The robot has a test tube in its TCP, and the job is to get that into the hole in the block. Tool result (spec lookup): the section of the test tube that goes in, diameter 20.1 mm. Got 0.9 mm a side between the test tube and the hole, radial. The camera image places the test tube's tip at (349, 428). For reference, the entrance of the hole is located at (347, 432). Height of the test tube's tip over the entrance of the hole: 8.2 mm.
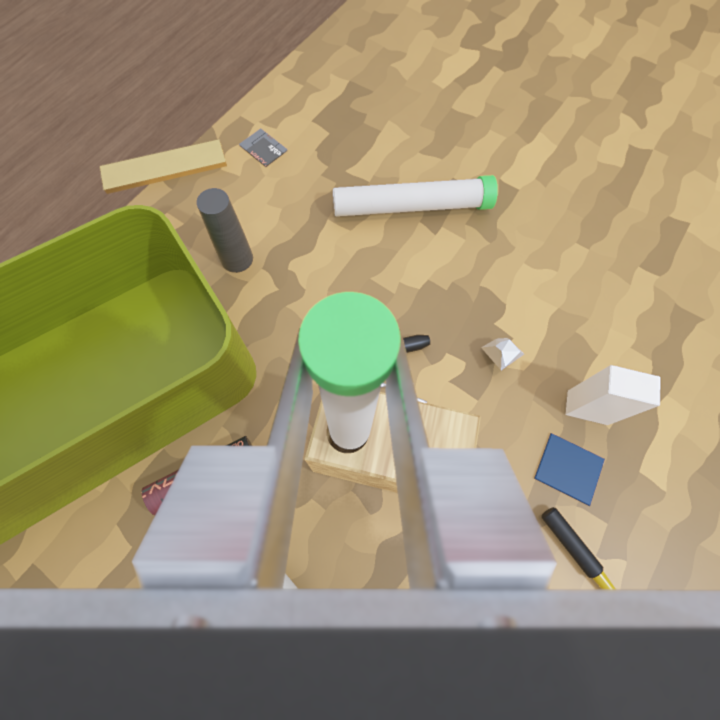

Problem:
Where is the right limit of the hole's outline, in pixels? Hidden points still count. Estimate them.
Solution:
(369, 432)
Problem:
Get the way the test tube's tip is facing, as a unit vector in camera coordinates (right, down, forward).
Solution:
[-0.02, 0.33, 0.94]
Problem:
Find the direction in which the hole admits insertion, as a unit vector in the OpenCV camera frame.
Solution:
[-0.02, 0.34, 0.94]
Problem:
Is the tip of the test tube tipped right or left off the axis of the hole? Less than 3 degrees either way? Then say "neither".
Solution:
neither
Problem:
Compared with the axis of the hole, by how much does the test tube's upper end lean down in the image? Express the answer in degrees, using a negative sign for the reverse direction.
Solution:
+1
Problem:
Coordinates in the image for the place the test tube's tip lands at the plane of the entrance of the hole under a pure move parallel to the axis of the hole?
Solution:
(349, 431)
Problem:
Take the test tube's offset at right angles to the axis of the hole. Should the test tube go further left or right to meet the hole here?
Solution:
left
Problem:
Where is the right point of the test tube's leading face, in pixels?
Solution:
(368, 428)
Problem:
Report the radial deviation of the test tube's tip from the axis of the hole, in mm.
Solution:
1.1 mm
